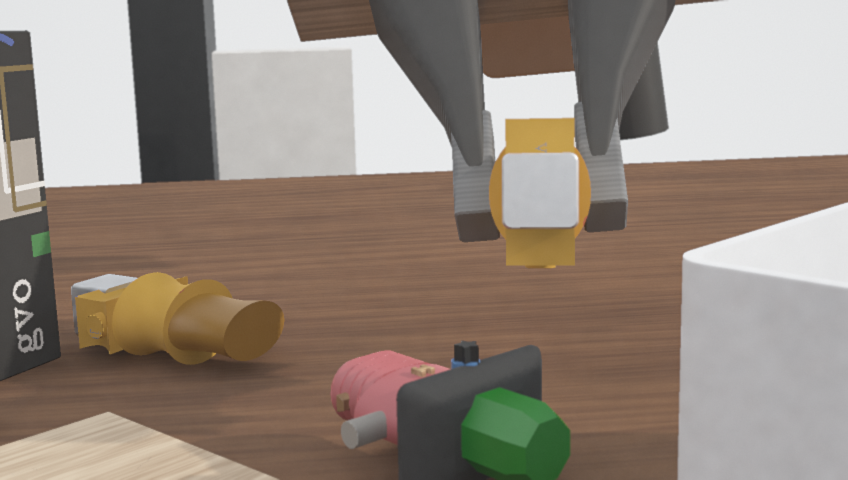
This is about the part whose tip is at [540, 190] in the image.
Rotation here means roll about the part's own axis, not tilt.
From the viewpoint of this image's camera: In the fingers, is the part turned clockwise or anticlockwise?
Clockwise
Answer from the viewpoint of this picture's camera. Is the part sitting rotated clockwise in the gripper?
Yes
